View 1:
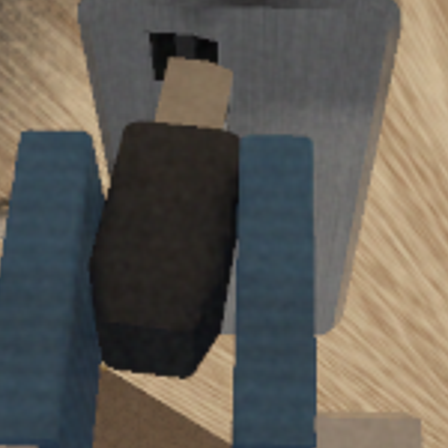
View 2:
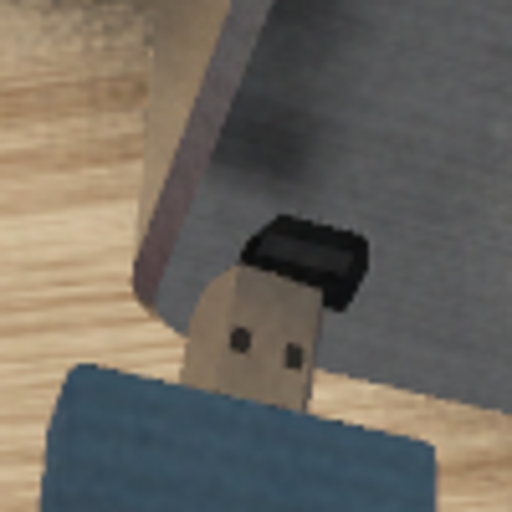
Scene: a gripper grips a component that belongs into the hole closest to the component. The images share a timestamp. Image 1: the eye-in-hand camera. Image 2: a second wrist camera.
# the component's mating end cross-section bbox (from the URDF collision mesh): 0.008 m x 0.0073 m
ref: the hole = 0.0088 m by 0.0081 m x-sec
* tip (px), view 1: (202, 84)
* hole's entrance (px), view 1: (184, 58)
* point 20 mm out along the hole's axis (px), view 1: (176, 195)
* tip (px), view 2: (264, 304)
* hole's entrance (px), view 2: (304, 262)
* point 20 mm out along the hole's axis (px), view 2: (297, 503)
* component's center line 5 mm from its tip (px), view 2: (252, 368)
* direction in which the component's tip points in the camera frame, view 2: [0.14, -0.90, 0.41]
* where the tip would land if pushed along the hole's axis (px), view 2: (267, 225)
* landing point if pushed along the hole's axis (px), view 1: (204, 38)

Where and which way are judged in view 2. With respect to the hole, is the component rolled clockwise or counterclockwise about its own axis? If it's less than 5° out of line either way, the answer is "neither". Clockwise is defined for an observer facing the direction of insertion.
neither

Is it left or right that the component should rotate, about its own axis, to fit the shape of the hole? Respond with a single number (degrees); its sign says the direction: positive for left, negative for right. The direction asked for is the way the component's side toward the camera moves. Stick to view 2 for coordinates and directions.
0

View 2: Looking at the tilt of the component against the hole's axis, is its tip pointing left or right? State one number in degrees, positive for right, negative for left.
7

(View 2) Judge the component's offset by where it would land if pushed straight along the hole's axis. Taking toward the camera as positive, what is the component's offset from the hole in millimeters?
3.4 mm

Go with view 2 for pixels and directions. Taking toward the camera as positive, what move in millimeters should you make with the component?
-3.4 mm

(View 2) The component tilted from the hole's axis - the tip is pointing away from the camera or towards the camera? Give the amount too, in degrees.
5° towards

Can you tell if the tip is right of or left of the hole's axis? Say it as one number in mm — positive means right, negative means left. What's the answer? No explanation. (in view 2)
-2.6

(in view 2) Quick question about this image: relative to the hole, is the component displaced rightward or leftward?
It's displaced leftward.
